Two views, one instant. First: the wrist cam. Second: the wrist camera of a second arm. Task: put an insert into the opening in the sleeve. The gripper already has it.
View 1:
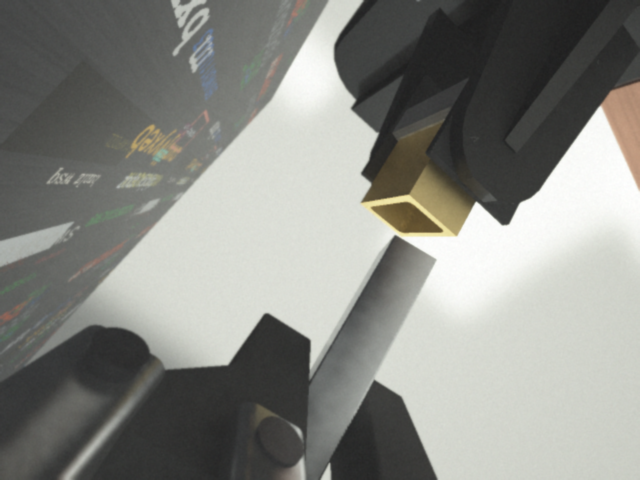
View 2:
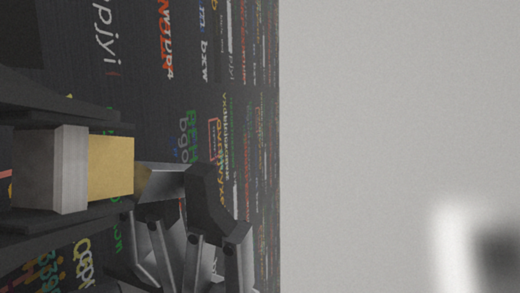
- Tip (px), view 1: (405, 256)
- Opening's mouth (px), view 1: (404, 218)
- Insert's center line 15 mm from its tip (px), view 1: (359, 338)
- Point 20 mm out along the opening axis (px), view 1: (347, 317)
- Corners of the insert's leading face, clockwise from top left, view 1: (395, 234), (438, 259), (414, 274), (378, 253)
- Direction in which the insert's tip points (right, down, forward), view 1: [0.52, -0.81, 0.27]
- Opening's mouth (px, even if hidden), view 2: (117, 165)
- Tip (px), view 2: (136, 182)
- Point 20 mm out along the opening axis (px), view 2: (160, 163)
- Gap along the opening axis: 7.2 mm
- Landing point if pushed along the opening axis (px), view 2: (118, 184)
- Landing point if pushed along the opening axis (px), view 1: (426, 219)
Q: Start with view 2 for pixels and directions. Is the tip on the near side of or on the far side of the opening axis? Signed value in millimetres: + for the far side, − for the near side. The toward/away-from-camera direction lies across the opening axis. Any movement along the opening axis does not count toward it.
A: -0.1
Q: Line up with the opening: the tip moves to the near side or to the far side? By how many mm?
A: 0.1 mm to the far side
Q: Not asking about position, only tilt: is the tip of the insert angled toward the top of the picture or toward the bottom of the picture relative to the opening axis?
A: Up
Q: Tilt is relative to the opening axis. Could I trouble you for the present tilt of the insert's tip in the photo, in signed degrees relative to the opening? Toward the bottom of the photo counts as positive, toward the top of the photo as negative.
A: -3°
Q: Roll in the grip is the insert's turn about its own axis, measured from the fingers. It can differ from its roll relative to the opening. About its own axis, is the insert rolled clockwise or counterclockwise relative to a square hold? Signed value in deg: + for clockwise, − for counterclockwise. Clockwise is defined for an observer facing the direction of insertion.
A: -13
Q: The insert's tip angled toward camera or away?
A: toward
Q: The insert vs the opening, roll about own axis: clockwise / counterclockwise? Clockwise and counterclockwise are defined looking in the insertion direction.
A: Counterclockwise
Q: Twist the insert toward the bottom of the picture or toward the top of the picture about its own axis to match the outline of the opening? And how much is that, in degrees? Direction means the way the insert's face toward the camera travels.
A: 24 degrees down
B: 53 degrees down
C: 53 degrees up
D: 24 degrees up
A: D
